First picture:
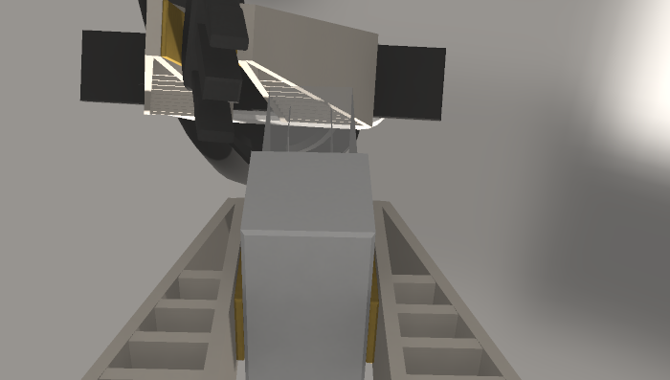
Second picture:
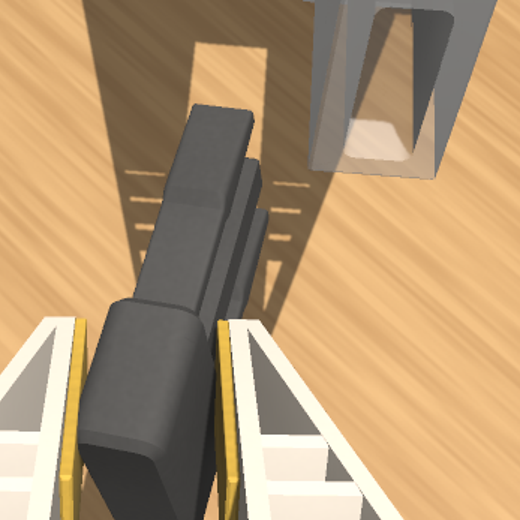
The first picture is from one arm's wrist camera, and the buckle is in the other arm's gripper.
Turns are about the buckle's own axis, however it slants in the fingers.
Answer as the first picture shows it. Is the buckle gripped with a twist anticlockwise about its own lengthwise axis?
no

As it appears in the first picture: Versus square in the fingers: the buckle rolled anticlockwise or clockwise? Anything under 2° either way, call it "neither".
clockwise

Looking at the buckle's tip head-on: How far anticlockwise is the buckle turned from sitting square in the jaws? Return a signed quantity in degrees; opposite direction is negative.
-10
